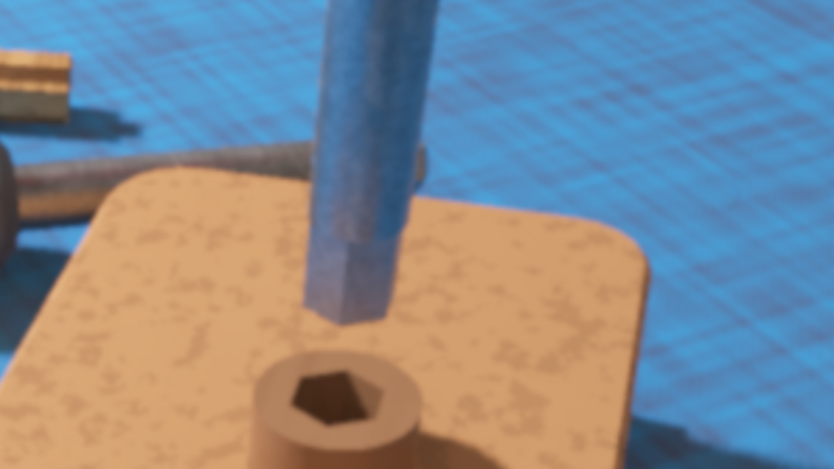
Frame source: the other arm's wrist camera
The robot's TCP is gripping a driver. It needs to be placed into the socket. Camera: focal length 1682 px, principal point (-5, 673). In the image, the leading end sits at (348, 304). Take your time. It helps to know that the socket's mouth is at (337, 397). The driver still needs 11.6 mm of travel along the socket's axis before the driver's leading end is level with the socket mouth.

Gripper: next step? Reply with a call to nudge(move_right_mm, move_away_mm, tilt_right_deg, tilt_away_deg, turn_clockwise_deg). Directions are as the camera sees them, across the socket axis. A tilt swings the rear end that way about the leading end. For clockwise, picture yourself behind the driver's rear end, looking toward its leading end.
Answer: nudge(0.0, 0.2, 0, 0, 0)
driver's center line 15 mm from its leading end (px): (363, 168)
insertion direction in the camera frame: [0.05, 0.70, 0.71]
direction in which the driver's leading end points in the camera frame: [0.05, 0.70, 0.71]
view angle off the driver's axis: 57°
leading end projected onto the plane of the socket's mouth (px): (336, 399)
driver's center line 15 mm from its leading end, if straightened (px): (364, 167)
